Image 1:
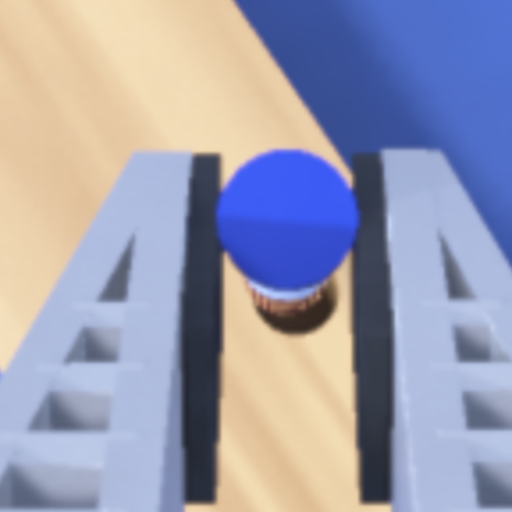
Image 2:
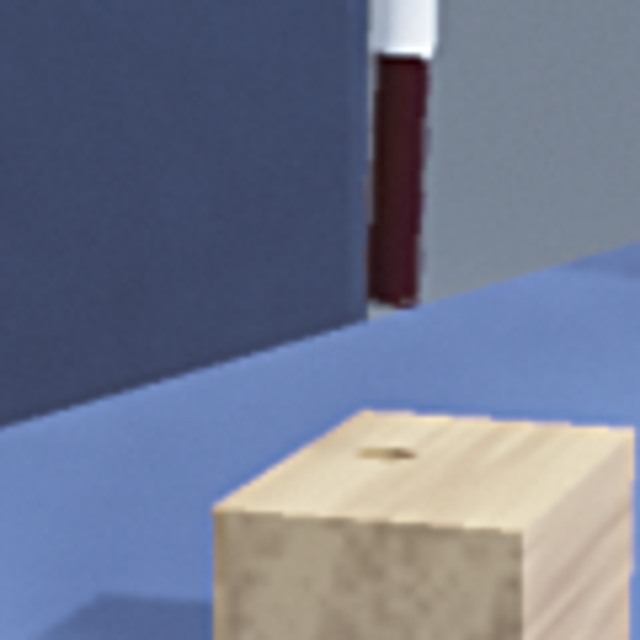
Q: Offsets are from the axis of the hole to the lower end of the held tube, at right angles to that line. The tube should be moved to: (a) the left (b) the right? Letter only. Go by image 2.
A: a
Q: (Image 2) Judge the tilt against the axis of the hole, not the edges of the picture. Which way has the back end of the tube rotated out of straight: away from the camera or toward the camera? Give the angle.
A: Away from the camera, 2.2°
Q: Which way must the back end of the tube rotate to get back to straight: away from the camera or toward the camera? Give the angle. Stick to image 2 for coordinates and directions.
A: Toward the camera, 2.2°
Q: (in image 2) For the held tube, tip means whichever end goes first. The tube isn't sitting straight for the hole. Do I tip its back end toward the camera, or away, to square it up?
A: Toward
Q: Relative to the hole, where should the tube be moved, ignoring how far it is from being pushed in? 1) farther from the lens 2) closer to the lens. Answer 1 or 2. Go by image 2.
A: 1
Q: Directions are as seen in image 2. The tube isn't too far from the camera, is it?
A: No, it isn't.
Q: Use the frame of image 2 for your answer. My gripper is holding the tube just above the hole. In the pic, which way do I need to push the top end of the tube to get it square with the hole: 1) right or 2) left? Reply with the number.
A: 2
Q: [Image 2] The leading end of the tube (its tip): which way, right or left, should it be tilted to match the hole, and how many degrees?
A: Right, 2.3°
